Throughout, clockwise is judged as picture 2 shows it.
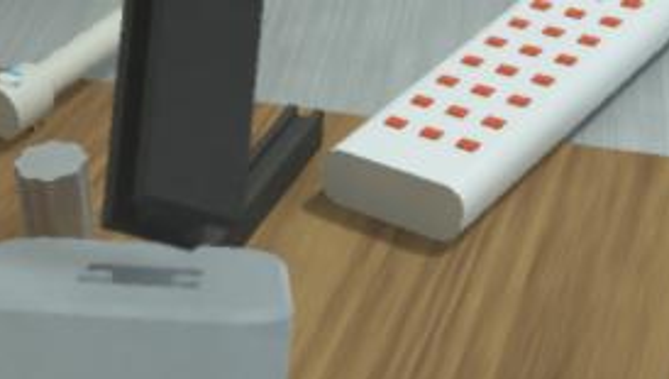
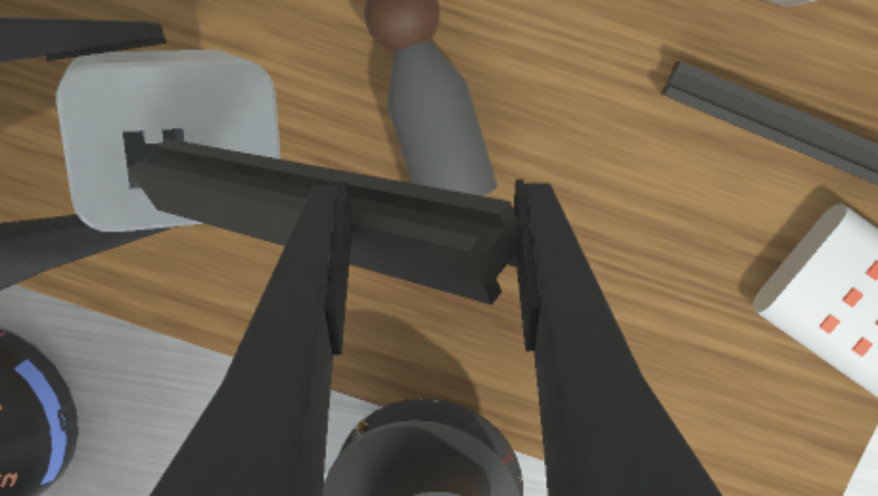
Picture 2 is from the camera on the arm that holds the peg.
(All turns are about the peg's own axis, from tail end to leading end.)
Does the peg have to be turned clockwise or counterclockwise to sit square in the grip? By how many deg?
Clockwise, 29 degrees
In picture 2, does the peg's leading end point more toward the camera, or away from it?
Away
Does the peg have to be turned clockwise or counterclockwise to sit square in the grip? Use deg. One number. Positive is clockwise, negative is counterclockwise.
29
